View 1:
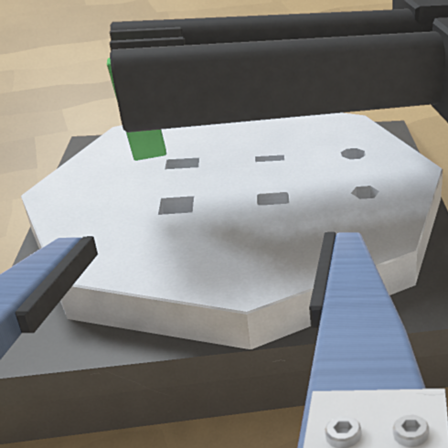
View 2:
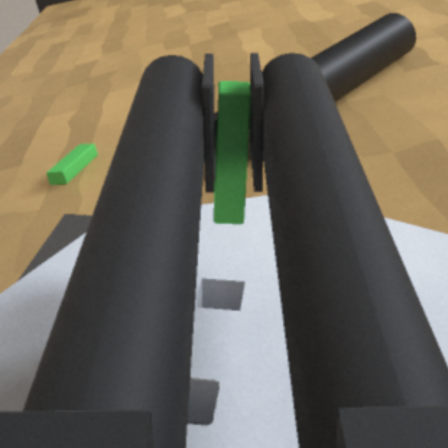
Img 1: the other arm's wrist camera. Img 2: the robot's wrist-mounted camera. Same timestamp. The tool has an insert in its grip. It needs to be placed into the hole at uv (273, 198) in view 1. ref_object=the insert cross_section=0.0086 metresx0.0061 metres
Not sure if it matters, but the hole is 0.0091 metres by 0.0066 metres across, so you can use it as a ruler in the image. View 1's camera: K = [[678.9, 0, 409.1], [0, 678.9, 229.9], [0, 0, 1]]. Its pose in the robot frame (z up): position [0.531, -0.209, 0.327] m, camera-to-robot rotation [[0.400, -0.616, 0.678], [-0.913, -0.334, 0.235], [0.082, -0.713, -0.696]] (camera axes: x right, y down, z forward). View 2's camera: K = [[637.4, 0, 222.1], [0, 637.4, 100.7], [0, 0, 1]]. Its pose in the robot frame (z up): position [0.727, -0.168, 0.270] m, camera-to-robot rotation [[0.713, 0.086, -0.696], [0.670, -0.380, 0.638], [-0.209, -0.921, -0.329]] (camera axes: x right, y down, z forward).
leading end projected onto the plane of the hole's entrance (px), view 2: [229, 280]
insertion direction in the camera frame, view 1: [-0.04, 0.84, 0.55]
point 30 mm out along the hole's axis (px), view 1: [265, 102]
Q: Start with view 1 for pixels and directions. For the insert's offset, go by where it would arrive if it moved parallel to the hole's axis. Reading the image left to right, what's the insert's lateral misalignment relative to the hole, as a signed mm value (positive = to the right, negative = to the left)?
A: -31.7 mm
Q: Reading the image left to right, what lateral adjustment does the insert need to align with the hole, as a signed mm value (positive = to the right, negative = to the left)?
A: +31.7 mm
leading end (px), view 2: [228, 214]
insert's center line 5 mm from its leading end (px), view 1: [145, 137]
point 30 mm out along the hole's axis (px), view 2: [189, 244]
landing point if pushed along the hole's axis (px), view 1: [159, 204]
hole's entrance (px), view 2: [196, 400]
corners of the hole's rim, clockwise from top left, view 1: [257, 193], [288, 191], [289, 203], [257, 205]
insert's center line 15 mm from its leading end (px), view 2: [231, 144]
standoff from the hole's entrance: 15.8 mm
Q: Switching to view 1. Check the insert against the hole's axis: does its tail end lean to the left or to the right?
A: left
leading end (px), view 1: [150, 154]
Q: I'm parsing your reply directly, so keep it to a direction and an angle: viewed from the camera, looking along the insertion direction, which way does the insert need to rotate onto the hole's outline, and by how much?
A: clockwise 8°
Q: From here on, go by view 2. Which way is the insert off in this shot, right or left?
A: It's off to the right.
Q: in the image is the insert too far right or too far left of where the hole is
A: too far right
